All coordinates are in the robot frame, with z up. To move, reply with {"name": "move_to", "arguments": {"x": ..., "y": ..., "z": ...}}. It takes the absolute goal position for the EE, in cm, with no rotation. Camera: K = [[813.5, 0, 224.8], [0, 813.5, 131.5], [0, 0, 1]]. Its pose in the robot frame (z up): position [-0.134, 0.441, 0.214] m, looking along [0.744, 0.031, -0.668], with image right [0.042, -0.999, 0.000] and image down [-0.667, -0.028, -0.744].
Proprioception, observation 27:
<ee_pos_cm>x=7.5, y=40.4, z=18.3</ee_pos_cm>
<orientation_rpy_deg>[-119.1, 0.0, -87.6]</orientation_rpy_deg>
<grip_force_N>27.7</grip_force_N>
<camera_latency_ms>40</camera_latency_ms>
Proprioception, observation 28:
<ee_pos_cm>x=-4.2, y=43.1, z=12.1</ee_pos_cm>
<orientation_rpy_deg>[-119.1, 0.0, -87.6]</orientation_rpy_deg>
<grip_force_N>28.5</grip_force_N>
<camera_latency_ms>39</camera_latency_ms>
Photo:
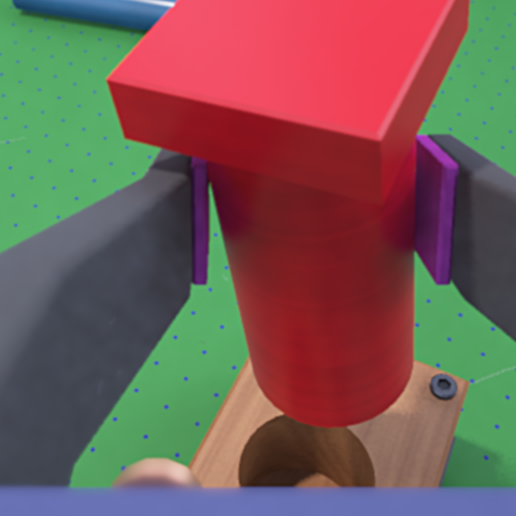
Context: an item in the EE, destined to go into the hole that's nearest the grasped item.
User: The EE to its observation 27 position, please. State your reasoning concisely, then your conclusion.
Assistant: Now at x=-4.2, y=43.1, z=12.1
Move by x=11.7, y=-2.7, z=6.2
x: -4.2 + 11.7 = 7.5
y: 43.1 - 2.7 = 40.4
z: 12.1 + 6.2 = 18.3
Answer: {"name": "move_to", "arguments": {"x": 7.5, "y": 40.4, "z": 18.3}}

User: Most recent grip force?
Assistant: 28.5 N

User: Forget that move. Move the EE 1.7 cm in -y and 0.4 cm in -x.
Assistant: {"name": "move_to", "arguments": {"x": -4.6, "y": 41.4, "z": 12.1}}
